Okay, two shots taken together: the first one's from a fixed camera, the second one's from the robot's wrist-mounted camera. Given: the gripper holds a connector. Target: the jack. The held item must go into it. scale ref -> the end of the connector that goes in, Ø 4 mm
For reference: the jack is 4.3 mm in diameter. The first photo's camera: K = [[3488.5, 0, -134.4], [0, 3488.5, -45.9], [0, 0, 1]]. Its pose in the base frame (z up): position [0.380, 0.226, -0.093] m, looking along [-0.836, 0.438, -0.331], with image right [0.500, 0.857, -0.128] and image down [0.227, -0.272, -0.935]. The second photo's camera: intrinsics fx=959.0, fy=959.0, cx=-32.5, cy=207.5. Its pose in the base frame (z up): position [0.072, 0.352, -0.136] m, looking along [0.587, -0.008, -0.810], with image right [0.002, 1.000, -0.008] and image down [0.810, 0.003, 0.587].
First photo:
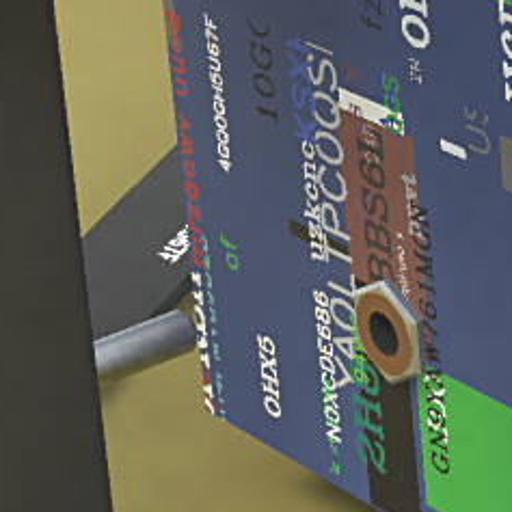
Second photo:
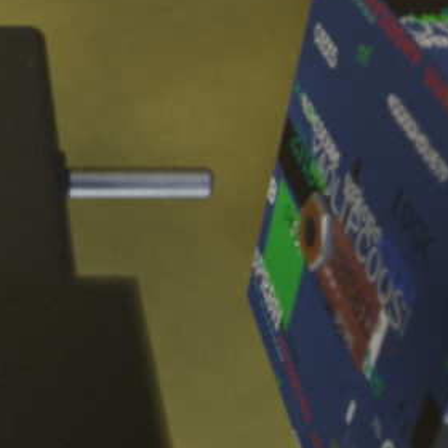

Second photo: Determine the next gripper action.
Shift the connector 6 mm down in the image and 7 mm away from the camera. Then push it straight in.
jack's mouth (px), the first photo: [383, 334]
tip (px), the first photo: [188, 328]
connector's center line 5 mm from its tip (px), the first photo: [143, 346]
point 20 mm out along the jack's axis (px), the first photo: [203, 406]
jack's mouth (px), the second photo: [310, 231]
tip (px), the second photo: [211, 182]
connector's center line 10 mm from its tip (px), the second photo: [129, 182]
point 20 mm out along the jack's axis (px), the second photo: [156, 231]
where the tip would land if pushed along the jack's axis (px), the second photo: [331, 183]
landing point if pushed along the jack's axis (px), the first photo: [318, 278]
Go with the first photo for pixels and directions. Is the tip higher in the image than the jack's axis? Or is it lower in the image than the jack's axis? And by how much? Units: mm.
higher, 7 mm
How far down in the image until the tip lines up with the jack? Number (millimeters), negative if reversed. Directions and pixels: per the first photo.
7
